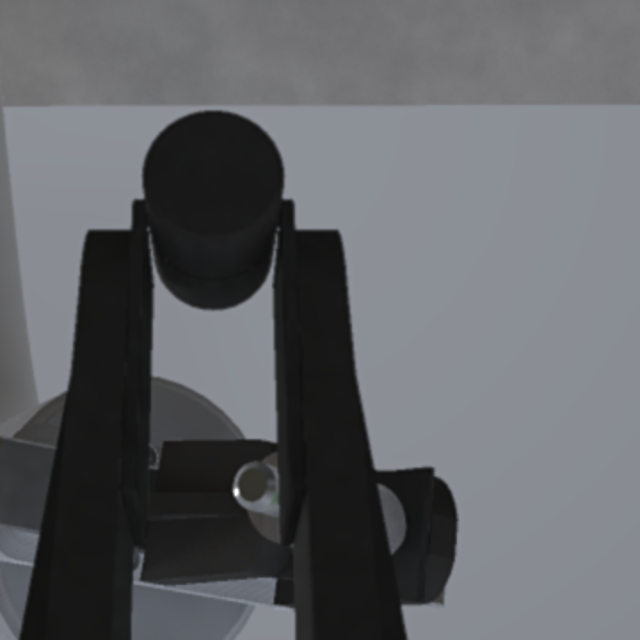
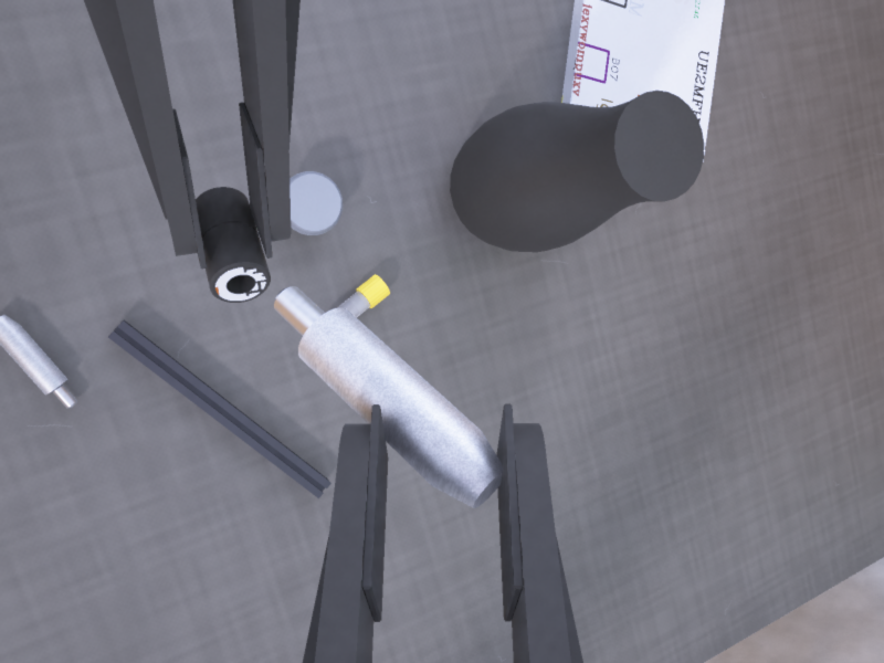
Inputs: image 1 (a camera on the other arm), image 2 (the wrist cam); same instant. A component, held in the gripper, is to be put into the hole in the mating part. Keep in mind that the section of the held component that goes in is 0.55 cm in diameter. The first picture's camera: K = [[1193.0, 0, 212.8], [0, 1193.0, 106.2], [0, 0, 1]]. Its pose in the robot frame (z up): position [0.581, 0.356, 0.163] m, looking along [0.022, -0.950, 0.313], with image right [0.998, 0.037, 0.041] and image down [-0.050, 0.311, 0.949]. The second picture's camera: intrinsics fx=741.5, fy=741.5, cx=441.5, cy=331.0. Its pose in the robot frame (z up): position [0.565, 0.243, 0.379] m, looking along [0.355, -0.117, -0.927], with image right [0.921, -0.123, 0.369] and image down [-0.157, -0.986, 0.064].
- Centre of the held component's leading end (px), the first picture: (252, 484)
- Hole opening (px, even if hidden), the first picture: (213, 253)
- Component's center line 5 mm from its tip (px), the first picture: (268, 490)
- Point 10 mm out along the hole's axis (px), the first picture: (213, 278)
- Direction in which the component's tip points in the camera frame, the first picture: [-0.43, -0.39, -0.82]
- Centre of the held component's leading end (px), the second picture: (283, 296)
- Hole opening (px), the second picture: (241, 284)
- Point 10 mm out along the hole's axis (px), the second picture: (250, 320)
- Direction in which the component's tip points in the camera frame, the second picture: [-0.71, -0.60, 0.37]
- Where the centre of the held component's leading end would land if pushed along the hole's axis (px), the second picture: (257, 207)
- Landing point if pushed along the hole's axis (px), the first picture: (259, 458)

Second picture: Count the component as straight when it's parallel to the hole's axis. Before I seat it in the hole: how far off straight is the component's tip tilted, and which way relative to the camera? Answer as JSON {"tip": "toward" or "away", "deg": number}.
{"tip": "toward", "deg": 2}

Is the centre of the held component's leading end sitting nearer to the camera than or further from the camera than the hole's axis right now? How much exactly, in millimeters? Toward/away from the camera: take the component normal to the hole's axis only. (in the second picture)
20 mm nearer

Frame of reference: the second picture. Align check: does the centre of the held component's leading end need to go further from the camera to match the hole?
Yes

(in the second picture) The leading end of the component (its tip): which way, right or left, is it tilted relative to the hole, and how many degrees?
Left, 25°

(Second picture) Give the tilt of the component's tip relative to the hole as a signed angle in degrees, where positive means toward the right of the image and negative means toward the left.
-25°
